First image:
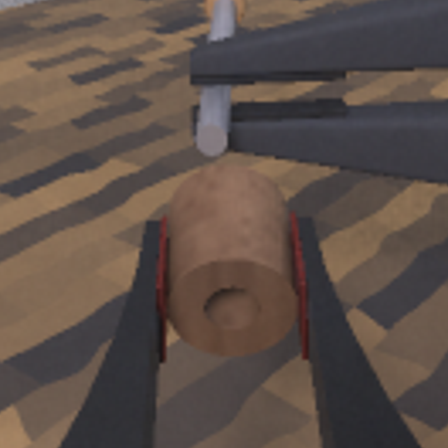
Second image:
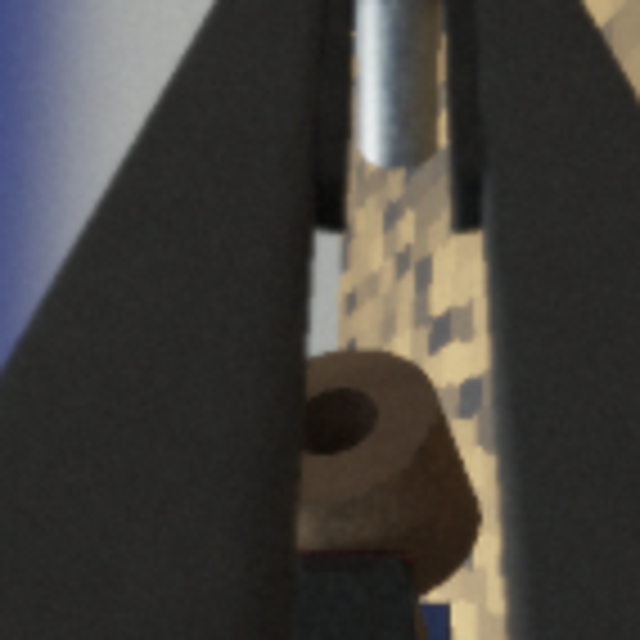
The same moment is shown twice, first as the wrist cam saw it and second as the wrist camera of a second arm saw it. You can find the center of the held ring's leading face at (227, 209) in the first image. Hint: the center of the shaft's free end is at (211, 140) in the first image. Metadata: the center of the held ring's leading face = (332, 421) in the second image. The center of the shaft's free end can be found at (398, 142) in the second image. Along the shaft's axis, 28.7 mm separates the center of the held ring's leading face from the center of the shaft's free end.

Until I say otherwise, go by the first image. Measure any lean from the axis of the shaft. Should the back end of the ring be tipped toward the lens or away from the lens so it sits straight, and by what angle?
Toward the lens, 14°
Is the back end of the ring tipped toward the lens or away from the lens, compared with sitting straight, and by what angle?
Away from the lens, 14°
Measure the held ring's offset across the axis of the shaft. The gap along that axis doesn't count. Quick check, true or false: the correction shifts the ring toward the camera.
False
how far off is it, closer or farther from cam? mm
closer, 6.0 mm
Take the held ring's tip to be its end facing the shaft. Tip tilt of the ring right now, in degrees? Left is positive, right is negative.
+6°
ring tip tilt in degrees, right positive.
-6
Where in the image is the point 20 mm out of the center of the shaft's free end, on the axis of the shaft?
(204, 207)
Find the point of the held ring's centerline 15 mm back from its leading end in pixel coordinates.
(232, 303)
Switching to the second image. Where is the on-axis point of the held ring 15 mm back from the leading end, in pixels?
(380, 526)
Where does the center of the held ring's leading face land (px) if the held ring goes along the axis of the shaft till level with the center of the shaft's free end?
(323, 181)
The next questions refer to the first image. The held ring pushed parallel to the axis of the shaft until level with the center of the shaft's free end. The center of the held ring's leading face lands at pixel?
(233, 111)
